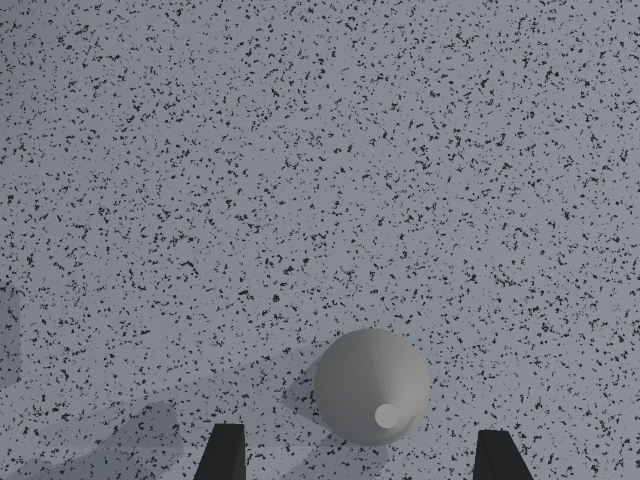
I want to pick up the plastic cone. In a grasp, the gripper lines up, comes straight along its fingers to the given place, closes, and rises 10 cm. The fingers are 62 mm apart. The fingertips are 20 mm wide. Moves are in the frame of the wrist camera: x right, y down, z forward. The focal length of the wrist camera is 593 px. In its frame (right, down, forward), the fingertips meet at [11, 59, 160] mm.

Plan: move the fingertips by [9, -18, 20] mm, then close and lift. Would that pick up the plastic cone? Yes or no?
Yes
